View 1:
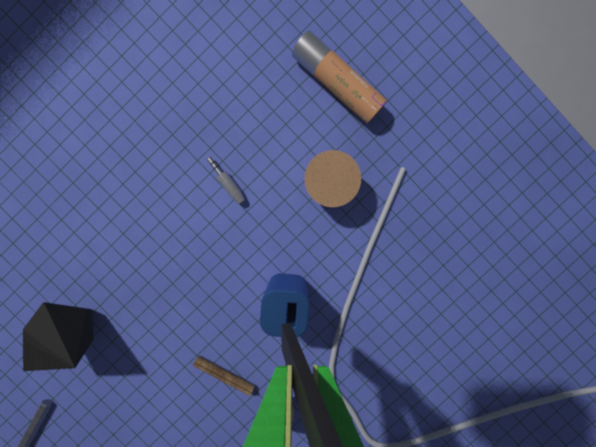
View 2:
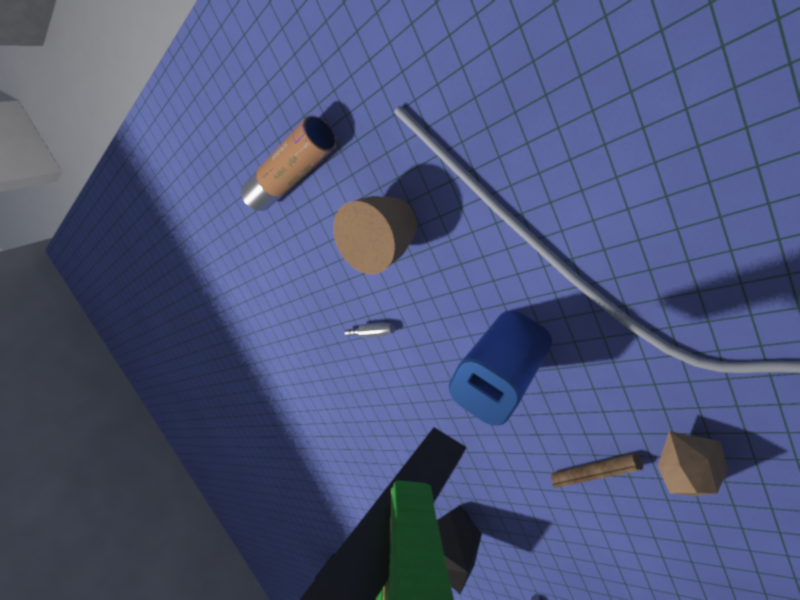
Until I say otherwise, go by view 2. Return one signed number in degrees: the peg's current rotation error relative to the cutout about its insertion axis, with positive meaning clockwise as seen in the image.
-4.8
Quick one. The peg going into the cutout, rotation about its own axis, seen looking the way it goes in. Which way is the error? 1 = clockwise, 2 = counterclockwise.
2
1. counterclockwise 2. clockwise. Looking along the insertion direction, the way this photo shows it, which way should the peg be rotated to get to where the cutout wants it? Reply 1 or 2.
2
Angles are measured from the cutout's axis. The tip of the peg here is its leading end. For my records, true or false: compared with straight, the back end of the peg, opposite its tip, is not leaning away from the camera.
True
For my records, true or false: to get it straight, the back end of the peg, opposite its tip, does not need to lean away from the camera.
False
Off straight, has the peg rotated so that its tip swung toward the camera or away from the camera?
Away from the camera
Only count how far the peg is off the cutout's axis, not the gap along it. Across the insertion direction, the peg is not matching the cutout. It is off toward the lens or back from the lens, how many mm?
Back from the lens, 2 mm.
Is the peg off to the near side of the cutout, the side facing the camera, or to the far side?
far
